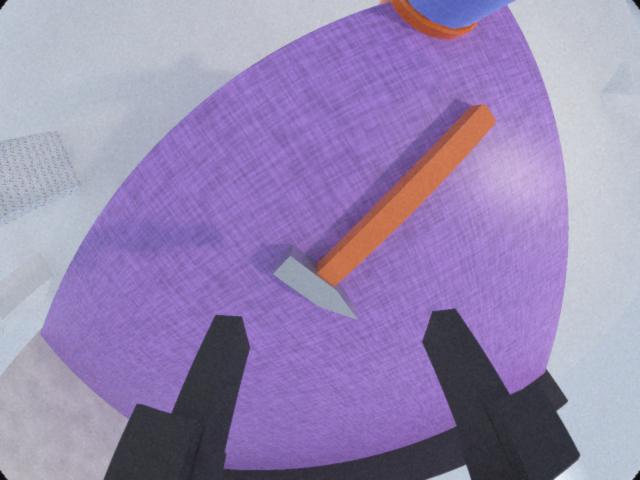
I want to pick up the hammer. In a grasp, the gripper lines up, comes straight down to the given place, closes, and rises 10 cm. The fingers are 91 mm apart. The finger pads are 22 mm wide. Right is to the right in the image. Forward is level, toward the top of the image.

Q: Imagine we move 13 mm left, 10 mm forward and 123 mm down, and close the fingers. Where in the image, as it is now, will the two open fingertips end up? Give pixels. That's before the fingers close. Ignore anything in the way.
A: [264, 226] and [363, 225]

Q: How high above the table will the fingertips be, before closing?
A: 8 mm

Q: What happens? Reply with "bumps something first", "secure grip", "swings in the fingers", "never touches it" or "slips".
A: bumps something first
